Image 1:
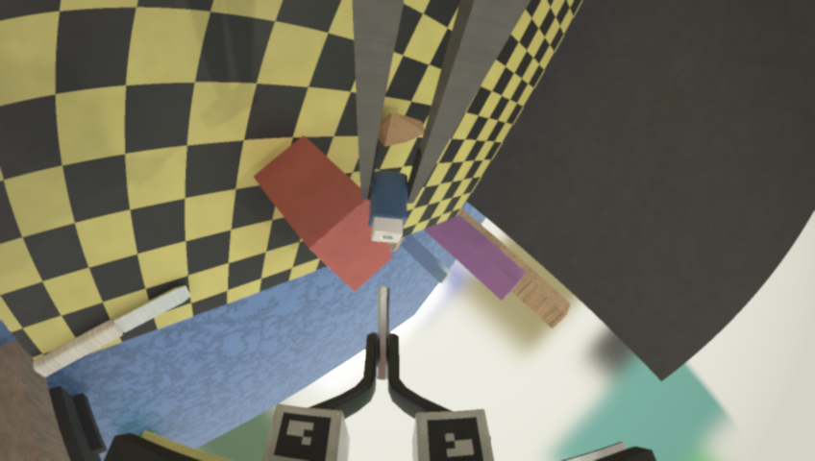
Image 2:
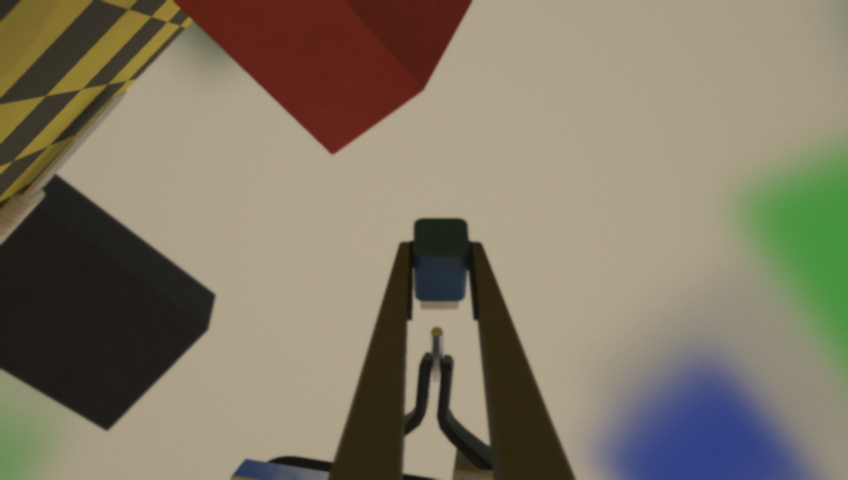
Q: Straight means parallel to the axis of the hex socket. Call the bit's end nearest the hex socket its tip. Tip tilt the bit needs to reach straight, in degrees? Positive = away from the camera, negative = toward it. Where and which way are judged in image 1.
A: +3.1°
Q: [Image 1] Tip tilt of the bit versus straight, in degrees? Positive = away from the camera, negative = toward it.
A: -3.1°
